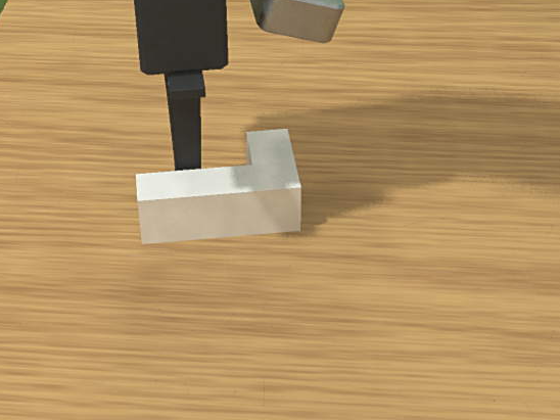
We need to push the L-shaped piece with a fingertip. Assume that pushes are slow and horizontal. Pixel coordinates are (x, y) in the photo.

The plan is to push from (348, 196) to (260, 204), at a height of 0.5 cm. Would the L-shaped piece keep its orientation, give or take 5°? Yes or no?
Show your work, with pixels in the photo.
In the photo, it goes mostly left.
The center of mass is at (232, 193). Projected to the push's height, it's at (233, 207).
The push's line passes through the center of mass.
Pushing left, through the center of mass, slides it with almost no turn.
Answer: Yes
